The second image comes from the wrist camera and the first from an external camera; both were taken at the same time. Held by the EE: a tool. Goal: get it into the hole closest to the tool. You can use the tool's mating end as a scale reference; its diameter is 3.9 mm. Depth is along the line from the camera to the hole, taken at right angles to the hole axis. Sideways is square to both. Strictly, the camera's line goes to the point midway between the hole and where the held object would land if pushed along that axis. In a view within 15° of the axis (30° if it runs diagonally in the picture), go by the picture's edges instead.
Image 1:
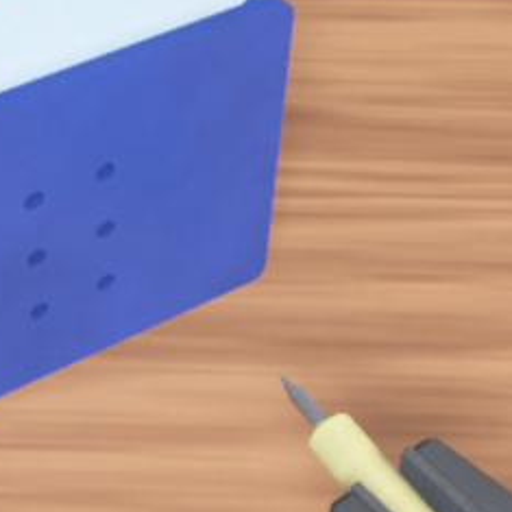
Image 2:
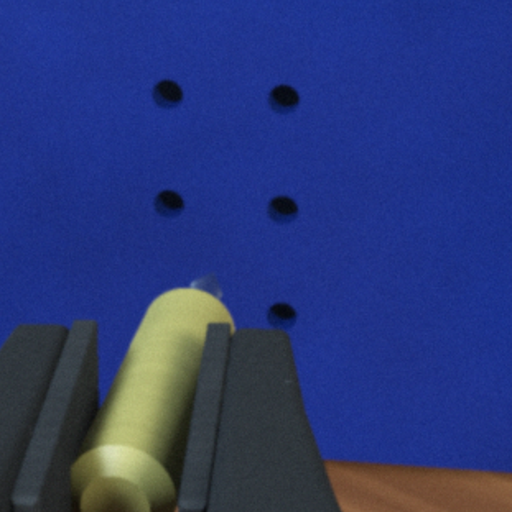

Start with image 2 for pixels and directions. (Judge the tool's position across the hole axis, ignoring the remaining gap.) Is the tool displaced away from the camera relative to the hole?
Yes

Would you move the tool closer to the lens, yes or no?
Yes
